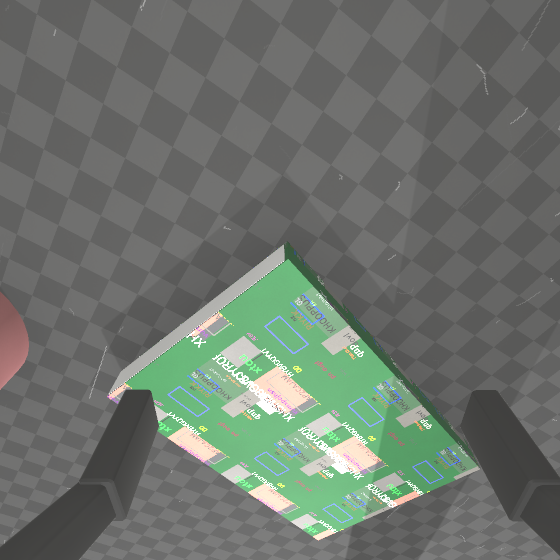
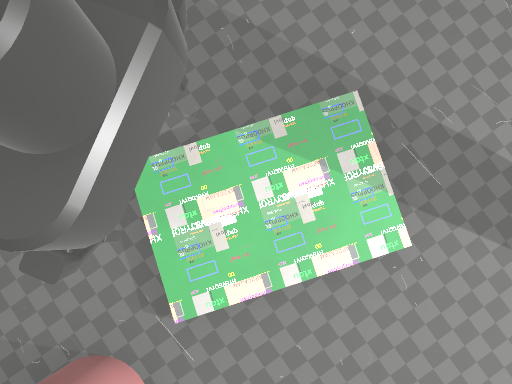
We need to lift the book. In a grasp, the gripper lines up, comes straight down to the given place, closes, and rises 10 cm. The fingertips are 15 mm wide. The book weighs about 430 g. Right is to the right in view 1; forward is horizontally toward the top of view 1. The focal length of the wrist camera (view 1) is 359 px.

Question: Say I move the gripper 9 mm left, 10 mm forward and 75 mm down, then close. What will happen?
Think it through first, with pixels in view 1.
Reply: Open fingertips: [180, 277] and [384, 277]
Their height above the table: 8 mm
Way in: clear.
The fingers overlap it by 13 mm from their tips.
They meet a corner or a slope.
That's too steep for friction to hold.
Answer: It slips out as the fingers close.

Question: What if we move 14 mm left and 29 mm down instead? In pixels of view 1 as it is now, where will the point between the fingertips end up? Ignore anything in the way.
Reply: [270, 352]

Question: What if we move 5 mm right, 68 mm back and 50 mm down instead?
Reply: [307, 426]
